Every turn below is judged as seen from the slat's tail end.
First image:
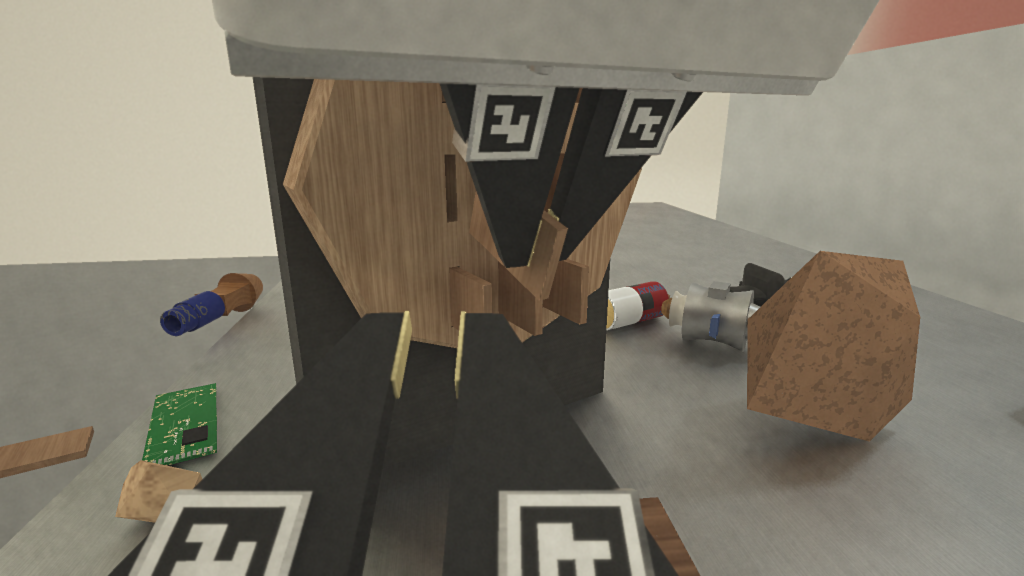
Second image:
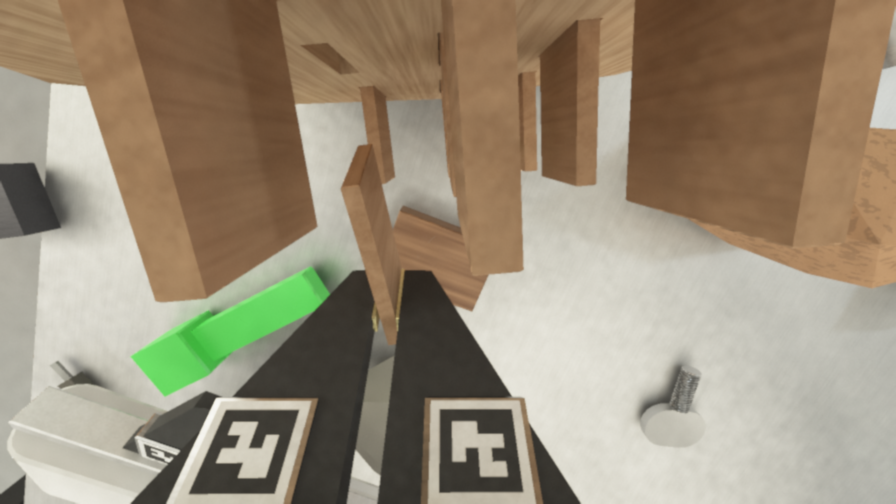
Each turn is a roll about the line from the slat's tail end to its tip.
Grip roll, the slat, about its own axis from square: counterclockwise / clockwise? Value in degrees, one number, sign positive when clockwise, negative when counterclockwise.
+3
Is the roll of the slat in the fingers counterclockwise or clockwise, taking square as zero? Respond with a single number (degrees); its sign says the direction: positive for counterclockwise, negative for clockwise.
-3
